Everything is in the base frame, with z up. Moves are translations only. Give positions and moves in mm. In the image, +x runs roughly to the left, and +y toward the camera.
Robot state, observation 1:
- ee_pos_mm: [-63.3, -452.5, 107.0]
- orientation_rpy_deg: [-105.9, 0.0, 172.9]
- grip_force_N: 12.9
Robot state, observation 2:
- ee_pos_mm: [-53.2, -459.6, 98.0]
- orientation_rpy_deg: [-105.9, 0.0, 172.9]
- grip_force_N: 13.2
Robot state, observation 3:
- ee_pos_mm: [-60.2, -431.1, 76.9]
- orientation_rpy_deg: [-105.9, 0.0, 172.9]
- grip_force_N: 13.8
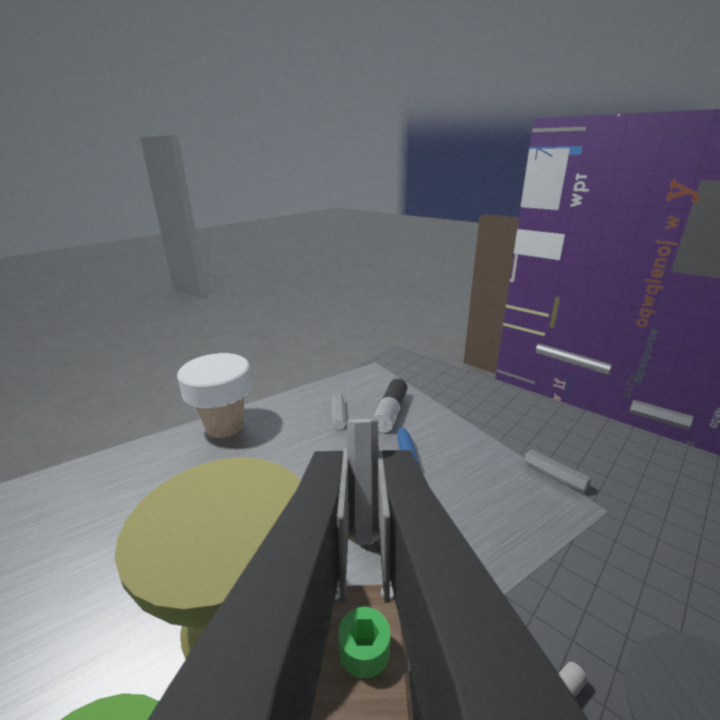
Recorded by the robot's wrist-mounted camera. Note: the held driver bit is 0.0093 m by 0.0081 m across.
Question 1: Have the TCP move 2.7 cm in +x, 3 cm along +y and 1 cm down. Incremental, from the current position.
[27.0, 30.0, -10.0]
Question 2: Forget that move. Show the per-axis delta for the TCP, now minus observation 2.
[-7.0, 28.5, -21.1]
